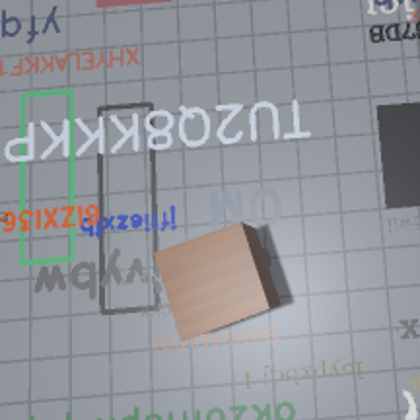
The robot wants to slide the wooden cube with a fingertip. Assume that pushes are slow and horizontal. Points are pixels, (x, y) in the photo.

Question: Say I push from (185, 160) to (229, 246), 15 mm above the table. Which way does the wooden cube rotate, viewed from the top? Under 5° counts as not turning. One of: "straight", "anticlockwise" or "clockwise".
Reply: clockwise

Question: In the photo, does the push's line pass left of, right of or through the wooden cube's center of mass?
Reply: Right of it

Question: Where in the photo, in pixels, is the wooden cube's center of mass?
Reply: (221, 280)

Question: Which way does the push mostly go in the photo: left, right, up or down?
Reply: down
